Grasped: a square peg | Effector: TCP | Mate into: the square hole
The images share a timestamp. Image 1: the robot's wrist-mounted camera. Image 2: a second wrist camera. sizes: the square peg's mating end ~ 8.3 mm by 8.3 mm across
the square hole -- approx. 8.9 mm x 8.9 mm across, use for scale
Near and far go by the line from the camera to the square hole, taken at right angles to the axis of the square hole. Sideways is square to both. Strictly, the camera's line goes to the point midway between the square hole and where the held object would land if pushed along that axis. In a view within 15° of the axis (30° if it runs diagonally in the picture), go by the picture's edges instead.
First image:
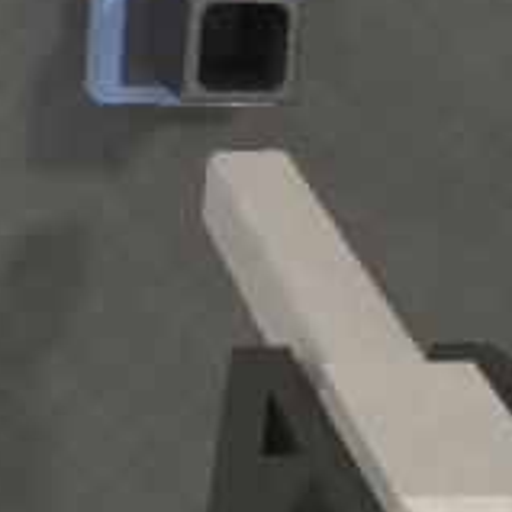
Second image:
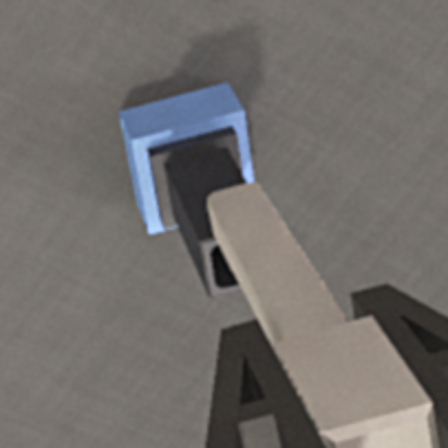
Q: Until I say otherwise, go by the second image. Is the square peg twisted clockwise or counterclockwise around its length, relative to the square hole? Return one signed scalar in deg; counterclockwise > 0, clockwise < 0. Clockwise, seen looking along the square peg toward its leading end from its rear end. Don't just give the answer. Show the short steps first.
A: Across its leading end, its midline runs from (210, 219) to (264, 204)
Matched to the square hole, that would run from (210, 218) to (264, 205)
So it's rolled about 2° counterclockwise
So: 2

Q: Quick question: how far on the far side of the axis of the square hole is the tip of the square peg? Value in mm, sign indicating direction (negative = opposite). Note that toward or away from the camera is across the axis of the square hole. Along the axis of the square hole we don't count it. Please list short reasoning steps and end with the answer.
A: The second image: leading end at (237, 212), square hole at (239, 262)
The first image: leading end at (246, 190), square hole at (243, 47)
Let g be the gap along the axis, d the offset away from the second image's camera, and s the offset to the right in the second image
s ≈ 3.2 mm
In the second image it looks -6.9 mm out along the axis: 0.61 g + 0.79 d - 0.01 s = -6.9
In the first image it looks 7.8 mm out along the axis: 0.24 g - 0.67 d - 0.7 s = 7.8
Solving: g = 5.6 mm, d = -13.0 mm
So: -13.0

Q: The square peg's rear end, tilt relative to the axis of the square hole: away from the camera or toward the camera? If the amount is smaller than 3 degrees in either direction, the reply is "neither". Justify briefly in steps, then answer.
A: If it were straight, the square peg would be seen about 36° from end-on
It's seen about 25° from end-on
Its rear end leans 36 - 25 = 11° toward the camera, so its leading end points away from the camera
So: toward

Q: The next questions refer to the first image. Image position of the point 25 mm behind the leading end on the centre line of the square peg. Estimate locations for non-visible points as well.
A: (308, 294)

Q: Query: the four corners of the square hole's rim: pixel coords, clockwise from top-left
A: (202, 1), (291, 3), (284, 93), (195, 90)

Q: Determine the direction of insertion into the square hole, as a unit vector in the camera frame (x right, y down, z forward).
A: [-0.03, -0.27, 0.96]

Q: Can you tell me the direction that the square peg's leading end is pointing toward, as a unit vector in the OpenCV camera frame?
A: [-0.06, -0.44, 0.90]

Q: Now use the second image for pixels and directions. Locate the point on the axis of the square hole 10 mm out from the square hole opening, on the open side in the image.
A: (257, 297)

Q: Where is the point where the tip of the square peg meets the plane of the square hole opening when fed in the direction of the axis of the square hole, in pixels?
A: (227, 193)

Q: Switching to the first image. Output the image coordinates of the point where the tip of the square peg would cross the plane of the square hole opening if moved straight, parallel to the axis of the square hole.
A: (235, 179)

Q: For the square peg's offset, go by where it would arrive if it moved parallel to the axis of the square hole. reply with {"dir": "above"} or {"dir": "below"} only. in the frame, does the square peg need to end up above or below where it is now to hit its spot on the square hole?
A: {"dir": "above"}
